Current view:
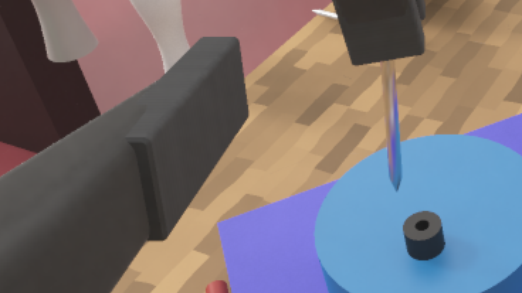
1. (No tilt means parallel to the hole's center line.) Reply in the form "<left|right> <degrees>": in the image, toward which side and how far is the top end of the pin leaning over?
right 5
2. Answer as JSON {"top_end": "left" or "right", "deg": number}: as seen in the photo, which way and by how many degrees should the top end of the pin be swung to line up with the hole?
{"top_end": "left", "deg": 5}
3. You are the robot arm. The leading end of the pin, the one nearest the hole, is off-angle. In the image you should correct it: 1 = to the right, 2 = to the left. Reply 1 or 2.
1
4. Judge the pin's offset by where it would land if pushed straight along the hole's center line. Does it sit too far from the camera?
Yes.
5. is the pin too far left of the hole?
yes
